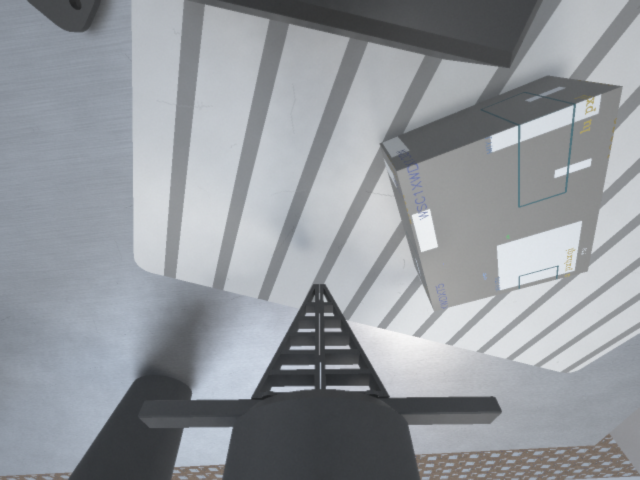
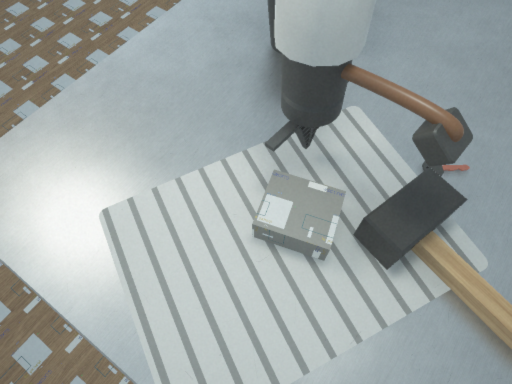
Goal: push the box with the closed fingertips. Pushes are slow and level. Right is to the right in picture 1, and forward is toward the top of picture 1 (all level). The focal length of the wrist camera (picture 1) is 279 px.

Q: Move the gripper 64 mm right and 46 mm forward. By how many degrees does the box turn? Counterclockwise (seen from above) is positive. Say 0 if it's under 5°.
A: 0
